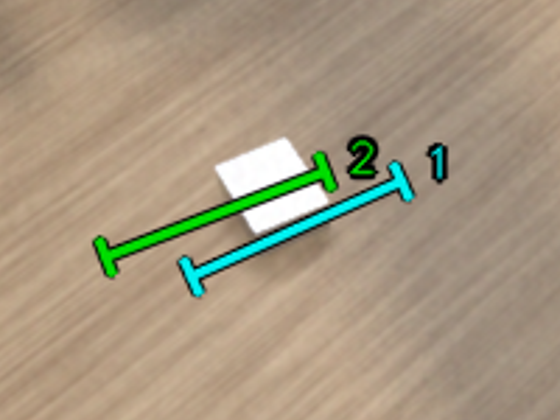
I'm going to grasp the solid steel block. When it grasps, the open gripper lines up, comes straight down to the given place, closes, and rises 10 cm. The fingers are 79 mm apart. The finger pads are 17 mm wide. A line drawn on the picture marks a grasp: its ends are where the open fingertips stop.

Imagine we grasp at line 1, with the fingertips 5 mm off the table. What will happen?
It's held firmly, and lifts cleanly.
